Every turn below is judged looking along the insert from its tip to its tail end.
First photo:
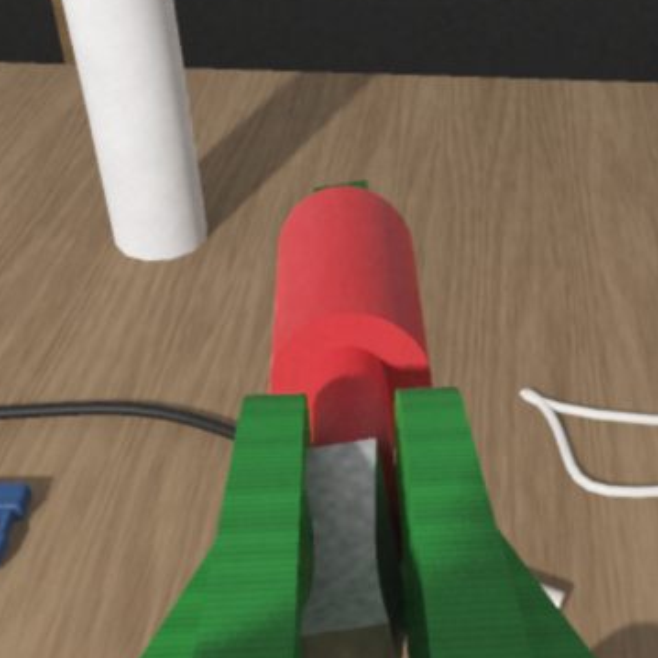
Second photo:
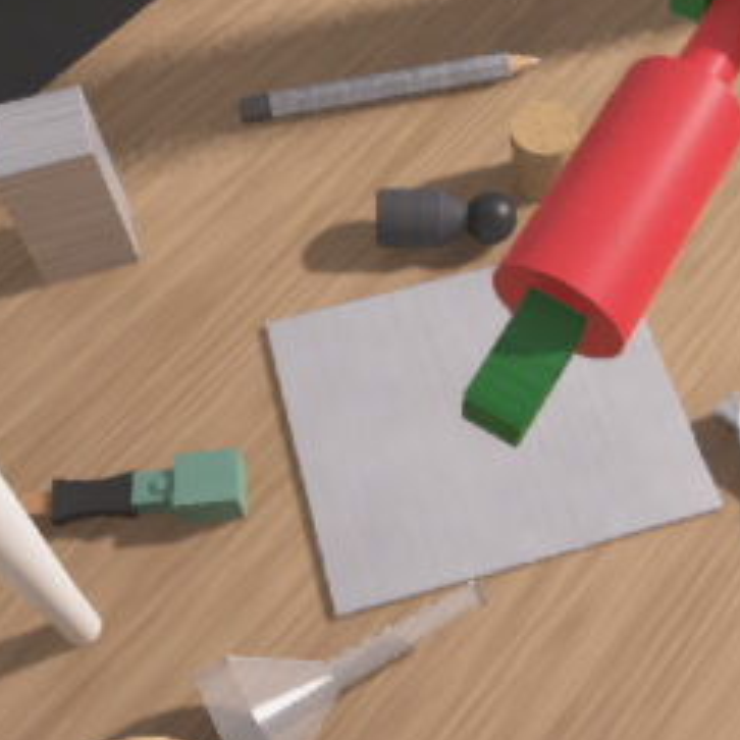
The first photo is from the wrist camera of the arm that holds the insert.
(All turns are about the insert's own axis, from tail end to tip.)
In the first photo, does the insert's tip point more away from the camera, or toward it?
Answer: Away

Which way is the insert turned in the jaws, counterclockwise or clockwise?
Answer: Clockwise
